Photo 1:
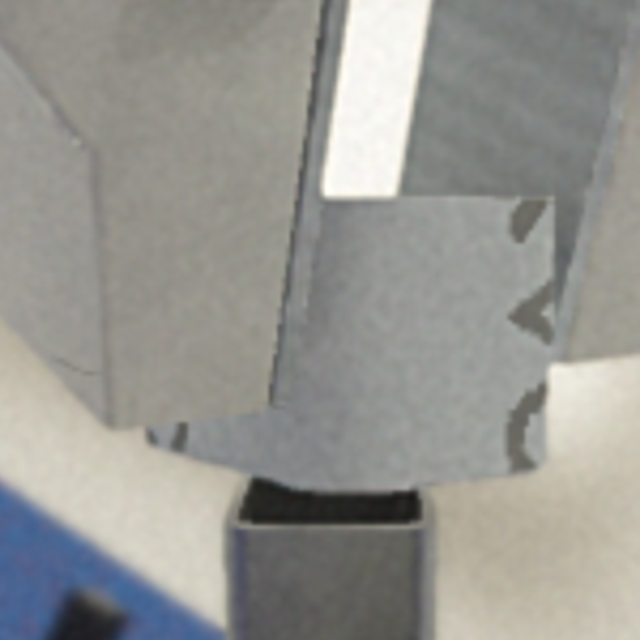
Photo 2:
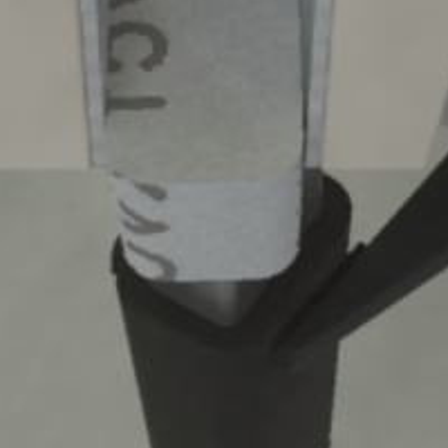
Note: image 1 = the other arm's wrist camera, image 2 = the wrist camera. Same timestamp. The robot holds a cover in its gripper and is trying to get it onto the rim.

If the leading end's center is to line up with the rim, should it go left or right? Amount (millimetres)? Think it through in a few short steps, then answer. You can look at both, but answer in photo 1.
Leading end at (337, 455), rim at (332, 495)
Gap along the axis ≈ 1.9 mm
Pushed straight on, it lands at (337, 486)
Its miss has a component of 5.2 px right
Scale that way ≈ 16.81 px/mm
Offset = 5.2 / 16.81 = 0.3 mm
Answer: 0.3 mm left
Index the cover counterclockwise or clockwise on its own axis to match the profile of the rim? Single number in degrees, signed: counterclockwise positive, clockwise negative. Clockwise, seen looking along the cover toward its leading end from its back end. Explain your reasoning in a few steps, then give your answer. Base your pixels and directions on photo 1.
Across its leading end, its midline runs from (214, 468) to (450, 443)
Matched to the rim, that would run from (197, 455) to (477, 455)
So it's rolled about 34° counterclockwise
Answer: -34
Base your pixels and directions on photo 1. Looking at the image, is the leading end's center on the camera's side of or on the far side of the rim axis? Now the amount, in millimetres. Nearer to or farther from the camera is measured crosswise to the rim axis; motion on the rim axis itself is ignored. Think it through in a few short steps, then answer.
Photo 1: leading end at (337, 455), rim at (332, 495)
Photo 2: leading end at (211, 174), rim at (230, 166)
Let g be the gap along the axis, d the offset away from photo 1's camera, and s the offset to the right in photo 1
s ≈ 0.3 mm
In photo 1 it looks 2.4 mm out along the axis: 0.98 g + 0.18 d = 2.4
In photo 2 it looks -0.6 mm out along the axis: 0.61 g - 0.65 d + 0.46 s = -0.6
Solving: g = 1.9 mm, d = 2.9 mm
Answer: 2.9 mm to the far side
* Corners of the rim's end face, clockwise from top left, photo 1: (243, 468), (426, 468), (440, 528), (219, 528)
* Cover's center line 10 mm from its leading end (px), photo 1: (337, 285)
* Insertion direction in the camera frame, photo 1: [0.00, 0.96, 0.27]
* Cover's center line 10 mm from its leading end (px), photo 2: (206, 104)
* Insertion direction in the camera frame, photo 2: [0.05, 0.35, 0.94]
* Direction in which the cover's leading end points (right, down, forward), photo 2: [0.05, 0.35, 0.94]
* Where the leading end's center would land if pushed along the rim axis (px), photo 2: (212, 186)
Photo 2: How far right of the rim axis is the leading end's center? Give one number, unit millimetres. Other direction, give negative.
-2.0
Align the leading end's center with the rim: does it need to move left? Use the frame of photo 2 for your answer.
No
